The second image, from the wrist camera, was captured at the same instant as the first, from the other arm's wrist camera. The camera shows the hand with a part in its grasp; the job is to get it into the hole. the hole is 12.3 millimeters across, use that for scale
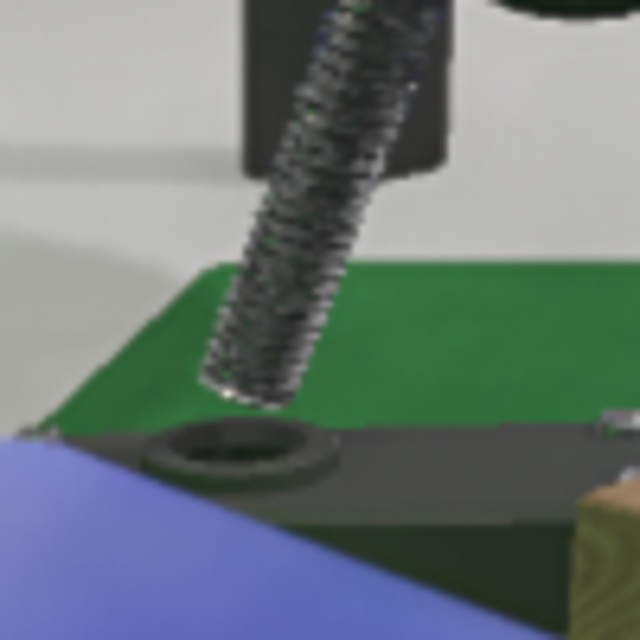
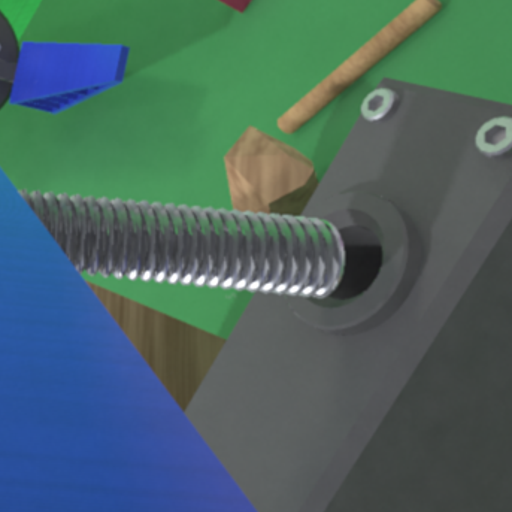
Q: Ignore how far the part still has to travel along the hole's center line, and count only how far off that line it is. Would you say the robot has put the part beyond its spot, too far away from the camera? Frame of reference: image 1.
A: Yes
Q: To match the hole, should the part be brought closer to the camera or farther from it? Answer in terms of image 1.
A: Closer
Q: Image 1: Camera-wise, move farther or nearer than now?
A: Nearer
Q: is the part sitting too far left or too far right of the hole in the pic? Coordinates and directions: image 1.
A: too far right
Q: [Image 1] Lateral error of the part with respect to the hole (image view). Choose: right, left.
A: Right
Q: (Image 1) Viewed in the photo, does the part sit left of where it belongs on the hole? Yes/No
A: No
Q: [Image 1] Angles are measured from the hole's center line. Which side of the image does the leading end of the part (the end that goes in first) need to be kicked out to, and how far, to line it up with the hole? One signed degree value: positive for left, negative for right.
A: -19°
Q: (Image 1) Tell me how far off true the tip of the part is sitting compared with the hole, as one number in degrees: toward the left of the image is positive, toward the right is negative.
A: 19°
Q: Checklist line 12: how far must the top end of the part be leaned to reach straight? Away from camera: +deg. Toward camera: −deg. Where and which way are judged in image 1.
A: 8°
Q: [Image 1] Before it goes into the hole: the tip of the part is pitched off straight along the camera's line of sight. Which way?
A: Away from the lens
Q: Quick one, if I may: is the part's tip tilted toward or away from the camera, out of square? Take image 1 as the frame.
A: Away
